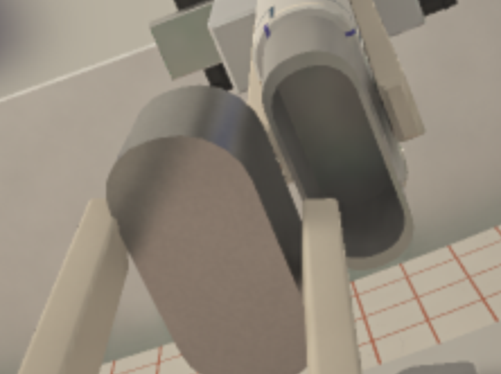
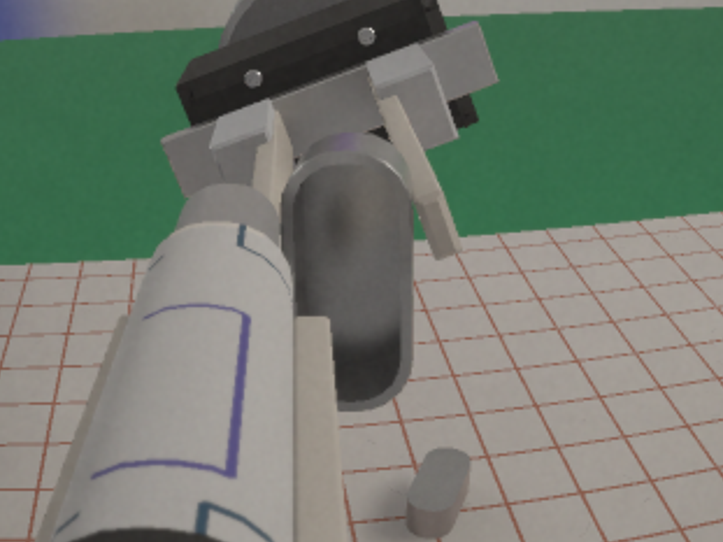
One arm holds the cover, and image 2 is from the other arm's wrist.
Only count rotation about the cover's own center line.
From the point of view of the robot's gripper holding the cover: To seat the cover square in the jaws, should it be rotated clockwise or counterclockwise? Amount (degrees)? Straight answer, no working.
clockwise, 18.9°

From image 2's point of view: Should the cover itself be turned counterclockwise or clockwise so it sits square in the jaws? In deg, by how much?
counterclockwise, 18.9°

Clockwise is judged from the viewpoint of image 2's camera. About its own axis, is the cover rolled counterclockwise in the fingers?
no
